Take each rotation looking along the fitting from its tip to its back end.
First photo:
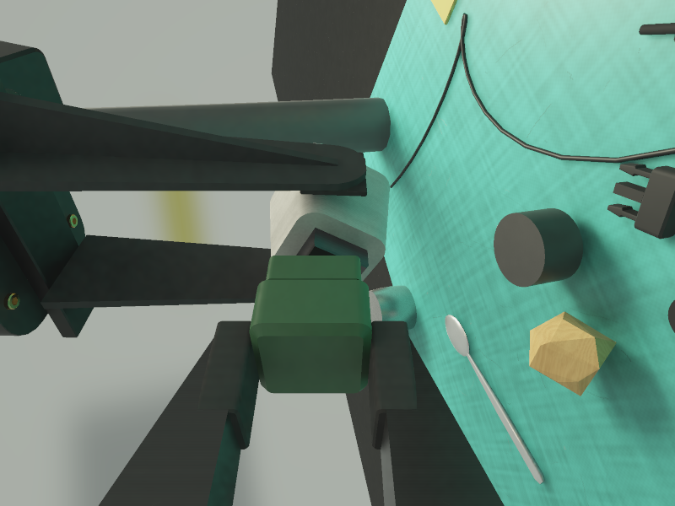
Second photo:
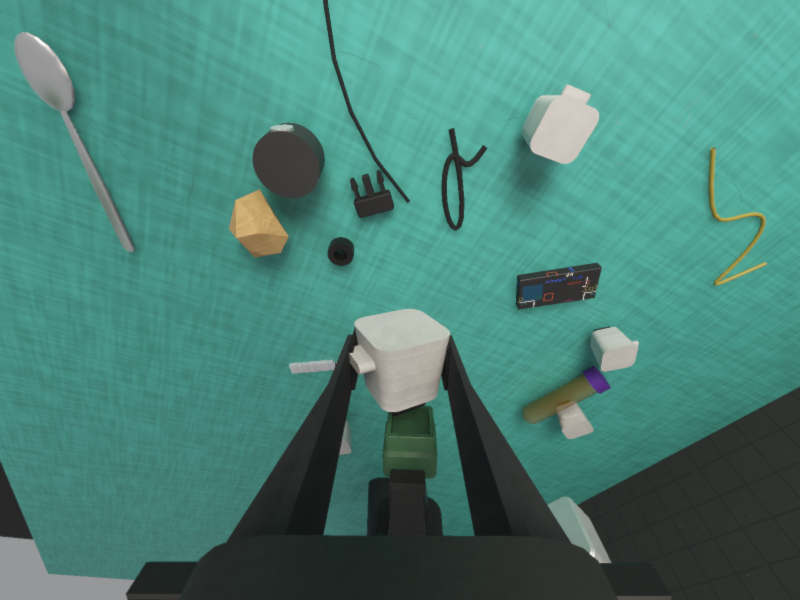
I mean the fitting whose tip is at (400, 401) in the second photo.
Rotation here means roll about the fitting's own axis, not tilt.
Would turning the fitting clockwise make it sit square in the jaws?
no

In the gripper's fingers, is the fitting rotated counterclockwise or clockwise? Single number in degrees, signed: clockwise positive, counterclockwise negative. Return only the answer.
27
